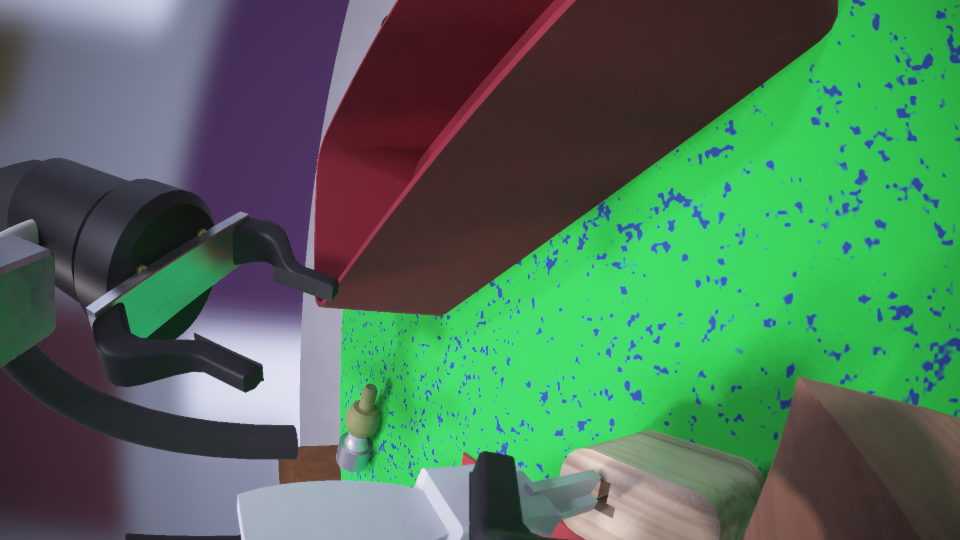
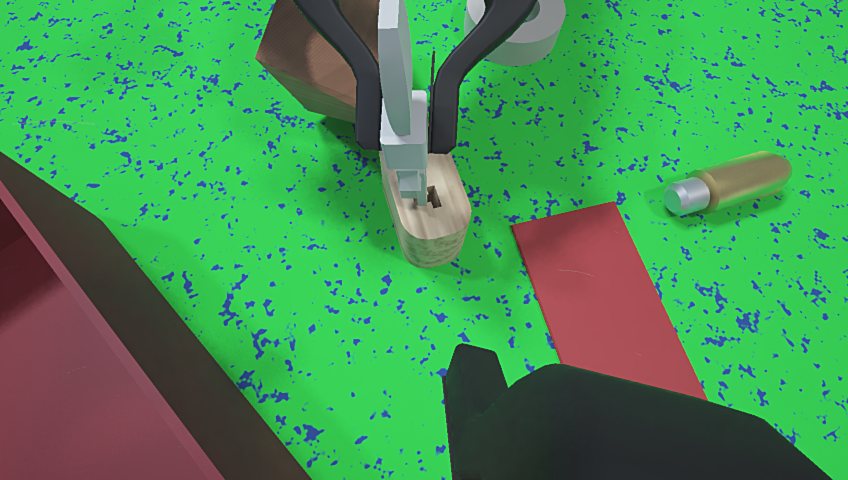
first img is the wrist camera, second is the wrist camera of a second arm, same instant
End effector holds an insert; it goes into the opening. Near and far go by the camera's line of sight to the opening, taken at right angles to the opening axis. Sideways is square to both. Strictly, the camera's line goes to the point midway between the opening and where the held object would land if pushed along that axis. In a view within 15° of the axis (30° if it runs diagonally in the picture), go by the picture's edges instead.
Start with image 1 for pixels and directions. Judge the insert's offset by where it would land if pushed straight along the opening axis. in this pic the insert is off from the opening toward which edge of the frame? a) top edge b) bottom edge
a
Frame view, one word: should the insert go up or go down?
down
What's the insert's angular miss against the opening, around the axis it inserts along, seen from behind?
18 degrees clockwise
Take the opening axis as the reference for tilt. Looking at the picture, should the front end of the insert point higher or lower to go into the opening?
higher
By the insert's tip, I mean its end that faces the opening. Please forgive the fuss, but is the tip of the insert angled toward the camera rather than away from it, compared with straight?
No
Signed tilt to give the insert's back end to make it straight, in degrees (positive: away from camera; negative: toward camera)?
+3°
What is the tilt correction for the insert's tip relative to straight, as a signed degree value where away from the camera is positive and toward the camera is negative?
-3°
